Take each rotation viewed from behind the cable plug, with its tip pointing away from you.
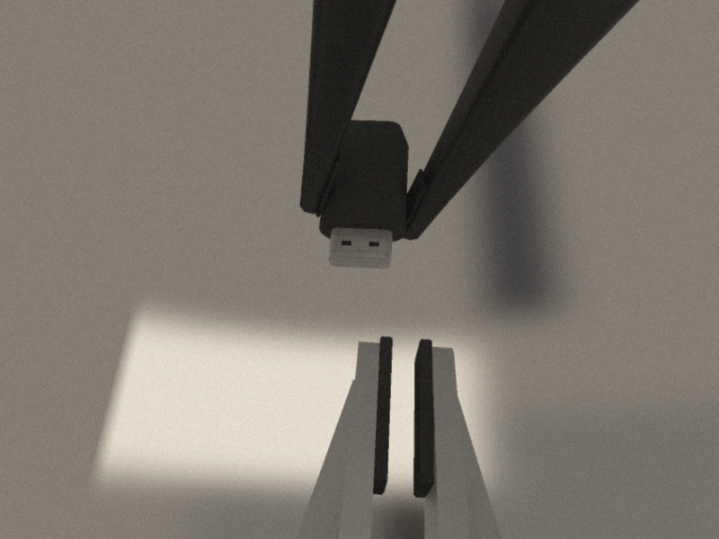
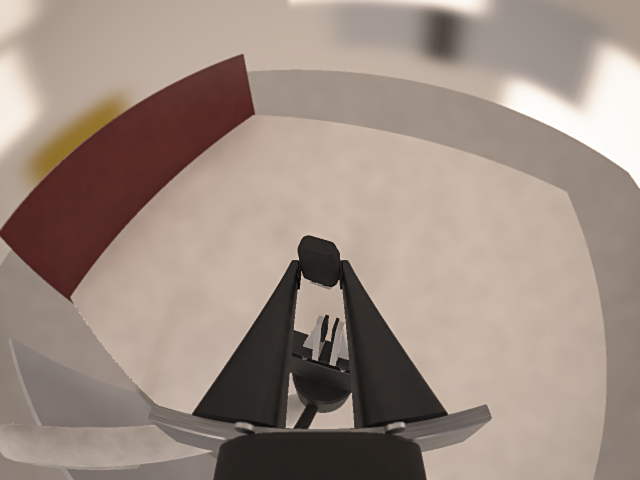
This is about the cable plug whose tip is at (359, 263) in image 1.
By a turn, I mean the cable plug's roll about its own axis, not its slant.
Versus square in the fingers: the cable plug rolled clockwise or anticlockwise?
clockwise
